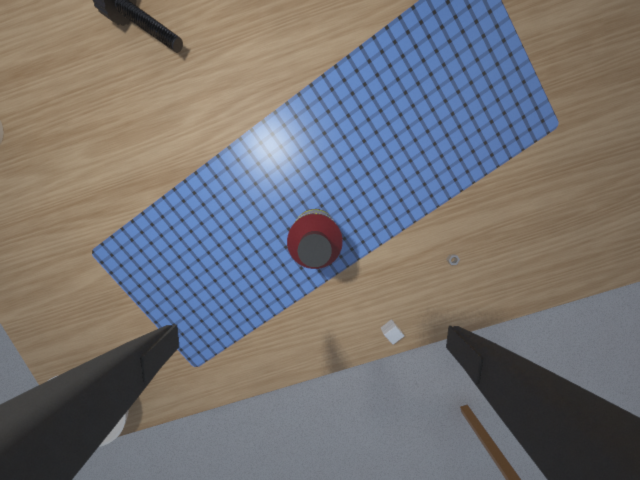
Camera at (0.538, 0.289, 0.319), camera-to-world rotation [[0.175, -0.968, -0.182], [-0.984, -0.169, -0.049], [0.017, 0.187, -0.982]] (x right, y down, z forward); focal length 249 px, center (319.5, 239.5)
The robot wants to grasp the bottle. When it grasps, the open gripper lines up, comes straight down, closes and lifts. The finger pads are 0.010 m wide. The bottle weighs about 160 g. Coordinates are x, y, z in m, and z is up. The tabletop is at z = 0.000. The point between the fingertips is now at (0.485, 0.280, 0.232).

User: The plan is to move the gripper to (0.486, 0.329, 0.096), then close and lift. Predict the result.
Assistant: A finger hits the bottle on the way in.

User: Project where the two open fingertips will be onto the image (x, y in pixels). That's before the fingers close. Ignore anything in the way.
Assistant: (205, 242) and (318, 243)
